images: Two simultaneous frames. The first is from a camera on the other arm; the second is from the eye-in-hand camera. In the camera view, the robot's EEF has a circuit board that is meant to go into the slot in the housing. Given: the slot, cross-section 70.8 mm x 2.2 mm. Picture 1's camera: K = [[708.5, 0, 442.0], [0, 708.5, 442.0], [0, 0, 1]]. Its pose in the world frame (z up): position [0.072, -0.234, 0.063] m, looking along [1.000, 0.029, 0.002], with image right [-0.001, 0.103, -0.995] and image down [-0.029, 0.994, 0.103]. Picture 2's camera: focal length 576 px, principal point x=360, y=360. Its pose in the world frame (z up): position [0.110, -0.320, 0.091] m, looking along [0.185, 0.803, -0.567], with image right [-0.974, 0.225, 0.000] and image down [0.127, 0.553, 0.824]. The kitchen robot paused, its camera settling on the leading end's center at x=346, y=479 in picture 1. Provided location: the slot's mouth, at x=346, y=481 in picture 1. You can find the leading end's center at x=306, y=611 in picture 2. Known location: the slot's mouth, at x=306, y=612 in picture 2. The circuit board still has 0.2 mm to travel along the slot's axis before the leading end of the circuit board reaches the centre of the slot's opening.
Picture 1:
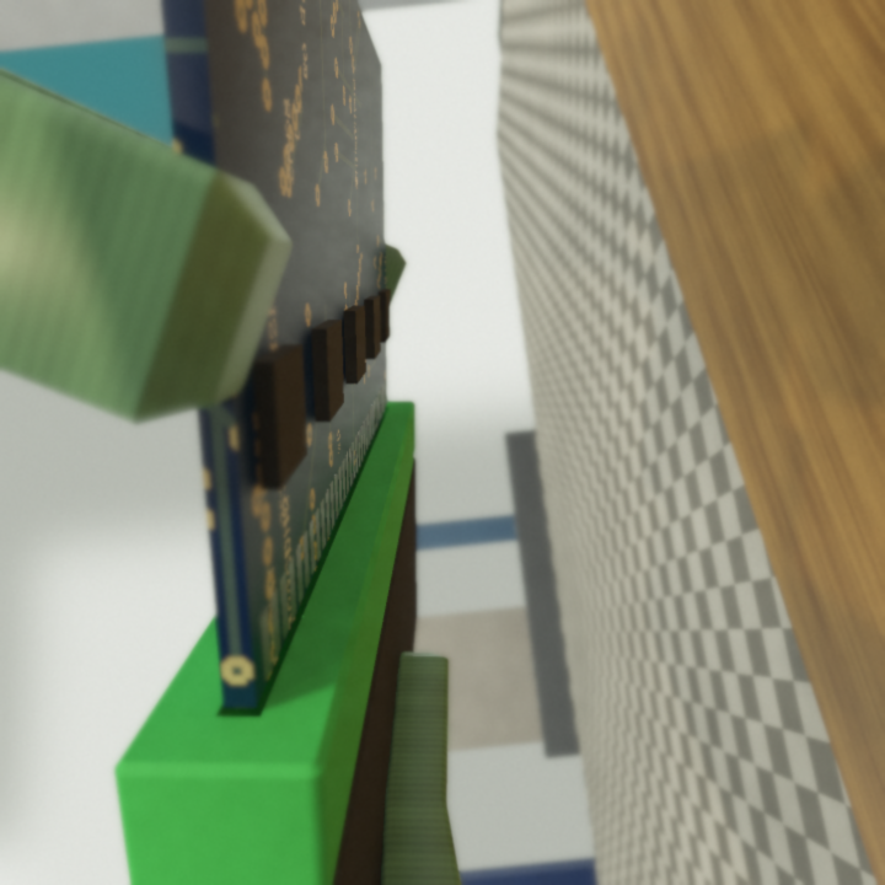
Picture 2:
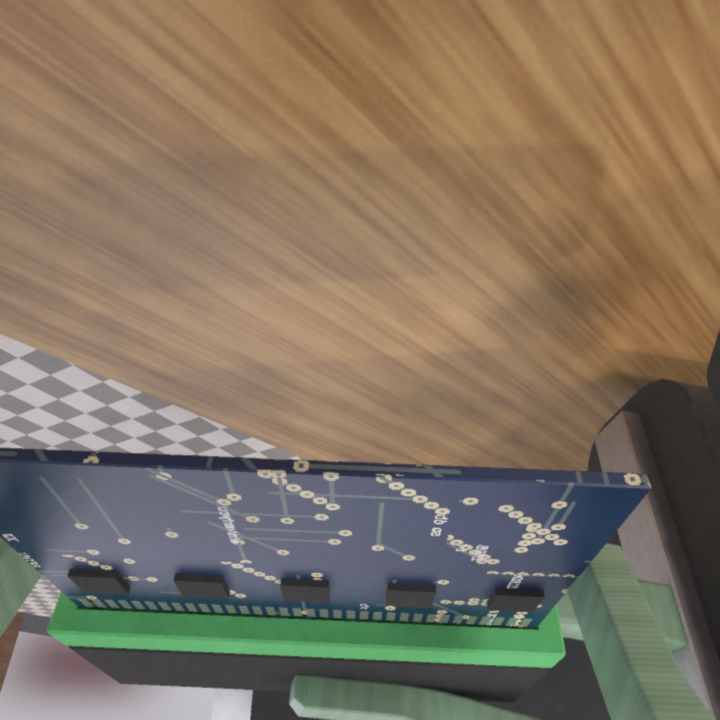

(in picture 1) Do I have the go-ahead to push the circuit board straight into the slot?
Yes. It's lined up and straight, so push it straight in.
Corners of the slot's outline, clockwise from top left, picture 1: x=374, y=405, x=389, y=405, x=265, y=705, x=221, y=705
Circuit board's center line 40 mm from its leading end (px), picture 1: x=331, y=7
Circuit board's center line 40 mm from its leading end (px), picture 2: x=282, y=485
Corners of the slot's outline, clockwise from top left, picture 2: x=86, y=595, x=531, y=614, x=533, y=629, x=81, y=609
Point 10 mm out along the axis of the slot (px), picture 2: x=302, y=589
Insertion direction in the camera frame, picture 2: [-0.01, 0.65, 0.76]
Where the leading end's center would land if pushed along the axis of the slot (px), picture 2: x=306, y=612
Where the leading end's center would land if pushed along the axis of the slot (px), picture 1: x=347, y=481
